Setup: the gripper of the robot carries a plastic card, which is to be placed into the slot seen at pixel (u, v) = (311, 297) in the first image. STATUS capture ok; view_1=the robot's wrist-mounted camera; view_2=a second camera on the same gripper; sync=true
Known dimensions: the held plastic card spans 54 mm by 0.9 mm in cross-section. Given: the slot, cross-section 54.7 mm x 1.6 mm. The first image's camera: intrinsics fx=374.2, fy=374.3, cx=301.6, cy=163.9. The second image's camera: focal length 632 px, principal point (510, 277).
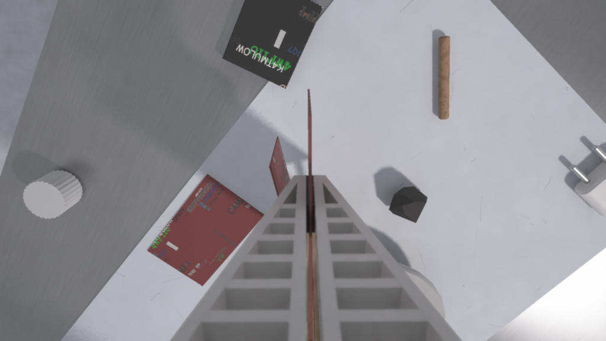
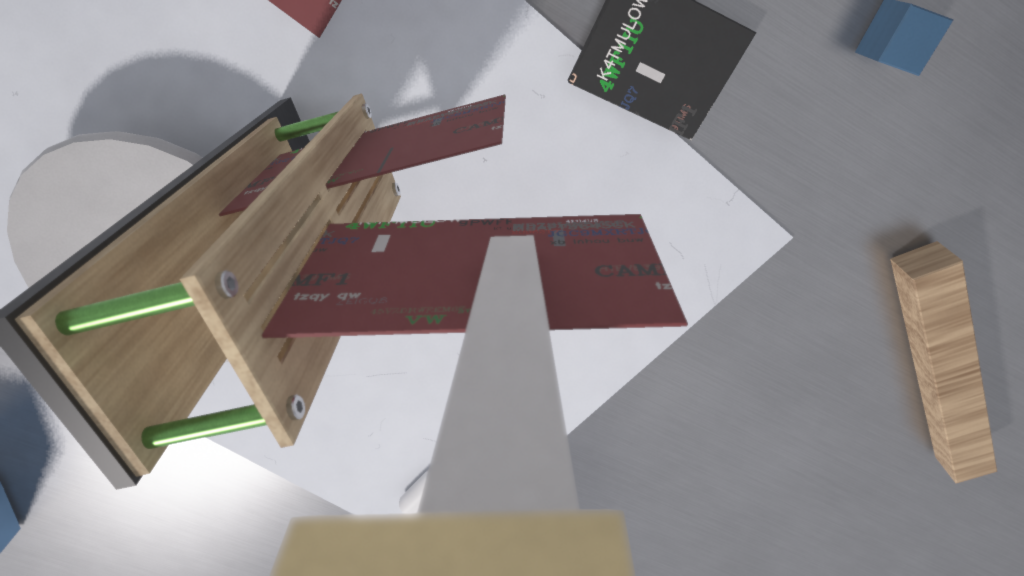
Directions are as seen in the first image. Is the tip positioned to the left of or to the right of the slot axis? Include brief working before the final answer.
Tip at (310, 301), slot at (311, 297)
Gap along the axis ≈ 0.4 mm
Pushed straight in, it lands at (310, 302)
Its miss has a component of 1.7 px to the left
Scale that way ≈ 2.33 px/mm
Offset = 1.7 / 2.33 = 0.7 mm
=> Left
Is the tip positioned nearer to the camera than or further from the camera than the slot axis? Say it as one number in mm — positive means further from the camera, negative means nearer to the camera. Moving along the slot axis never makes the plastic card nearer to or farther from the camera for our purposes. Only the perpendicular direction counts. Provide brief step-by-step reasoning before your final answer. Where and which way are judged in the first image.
The first image: tip at (310, 301), slot at (311, 297)
The second image: tip at (300, 272), slot at (303, 267)
Let g be the gap along the axis, d the offset away from the first image's camera, and s the offset to the right in the first image
s ≈ -0.7 mm
In the first image it looks -1.6 mm out along the axis: 0.79 g + 0.61 d = -1.6
In the second image it looks 1.0 mm across the axis (down is positive): -0.54 d + 0.84 s = 1.0
Solving: g = 0.2 mm, d = -2.9 mm
=> -2.9
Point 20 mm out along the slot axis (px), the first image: (300, 258)
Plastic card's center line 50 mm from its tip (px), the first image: (309, 193)
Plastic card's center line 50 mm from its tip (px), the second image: (508, 265)
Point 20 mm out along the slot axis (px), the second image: (380, 248)
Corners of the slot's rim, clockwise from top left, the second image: (330, 219), (332, 224), (266, 331), (263, 325)
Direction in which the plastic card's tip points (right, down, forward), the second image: [-1.00, 0.03, 0.02]
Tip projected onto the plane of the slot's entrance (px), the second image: (299, 272)
